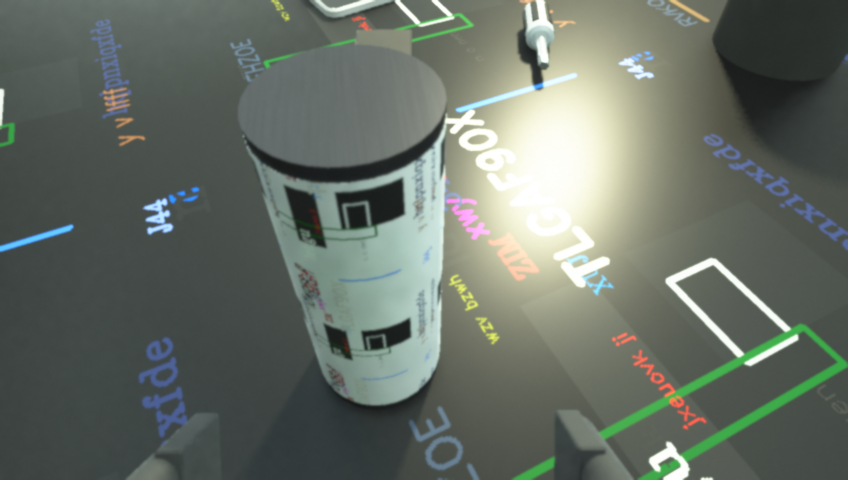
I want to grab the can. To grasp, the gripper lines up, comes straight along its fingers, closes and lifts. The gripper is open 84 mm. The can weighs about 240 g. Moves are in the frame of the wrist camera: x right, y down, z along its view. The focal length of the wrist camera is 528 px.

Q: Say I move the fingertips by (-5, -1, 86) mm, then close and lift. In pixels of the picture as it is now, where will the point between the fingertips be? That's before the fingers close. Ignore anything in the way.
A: (389, 365)

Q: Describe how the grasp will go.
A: It's held firmly, and lifts cleanly.
